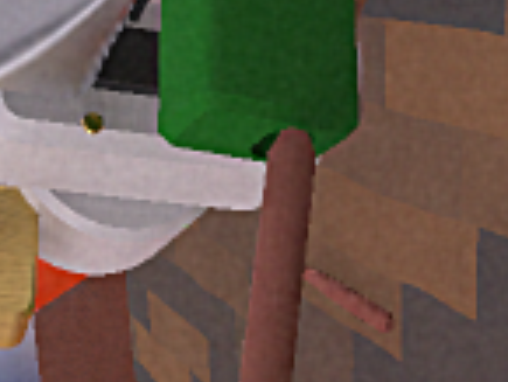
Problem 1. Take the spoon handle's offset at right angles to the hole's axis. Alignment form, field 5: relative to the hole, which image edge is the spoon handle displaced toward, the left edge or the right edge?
Right edge
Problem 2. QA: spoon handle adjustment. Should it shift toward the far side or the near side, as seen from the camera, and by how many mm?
Far side, 11.0 mm
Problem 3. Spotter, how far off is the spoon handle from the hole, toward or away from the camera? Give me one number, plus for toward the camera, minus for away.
+11.0 mm
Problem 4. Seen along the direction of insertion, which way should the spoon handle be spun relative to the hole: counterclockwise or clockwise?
It should be spun clockwise.
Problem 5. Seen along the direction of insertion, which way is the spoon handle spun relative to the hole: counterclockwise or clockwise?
It's spun counterclockwise.
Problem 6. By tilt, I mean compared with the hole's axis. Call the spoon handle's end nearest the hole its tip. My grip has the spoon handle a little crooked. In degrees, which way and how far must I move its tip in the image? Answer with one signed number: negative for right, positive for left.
7°
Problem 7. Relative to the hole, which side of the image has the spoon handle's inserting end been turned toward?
Right
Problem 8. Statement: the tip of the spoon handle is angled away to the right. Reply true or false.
true
